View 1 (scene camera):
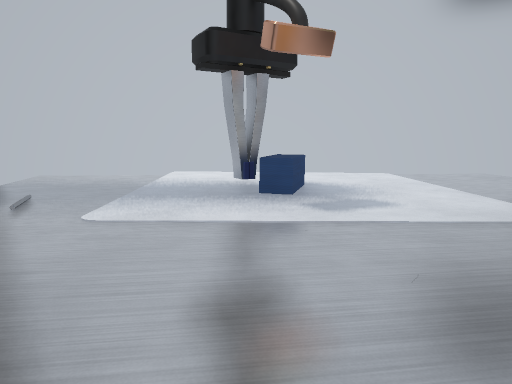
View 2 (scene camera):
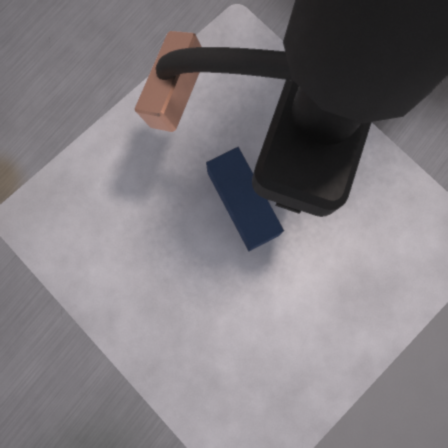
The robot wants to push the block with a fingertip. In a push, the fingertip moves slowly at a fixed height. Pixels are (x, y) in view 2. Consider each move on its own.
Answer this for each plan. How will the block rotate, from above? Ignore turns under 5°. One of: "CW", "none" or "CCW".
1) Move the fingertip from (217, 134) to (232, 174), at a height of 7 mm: none
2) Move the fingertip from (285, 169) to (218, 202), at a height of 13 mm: CCW
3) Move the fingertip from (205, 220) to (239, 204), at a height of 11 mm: none
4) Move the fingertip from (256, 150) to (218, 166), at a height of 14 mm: CCW
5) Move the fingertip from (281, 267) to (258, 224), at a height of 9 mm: none
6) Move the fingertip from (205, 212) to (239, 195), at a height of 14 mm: CW
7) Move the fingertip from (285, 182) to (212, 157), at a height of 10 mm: CCW
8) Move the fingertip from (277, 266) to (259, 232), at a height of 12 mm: none
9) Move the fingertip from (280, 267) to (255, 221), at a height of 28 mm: none
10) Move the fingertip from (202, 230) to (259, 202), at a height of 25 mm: CCW
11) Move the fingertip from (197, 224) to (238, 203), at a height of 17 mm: none
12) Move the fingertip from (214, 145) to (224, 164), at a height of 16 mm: none
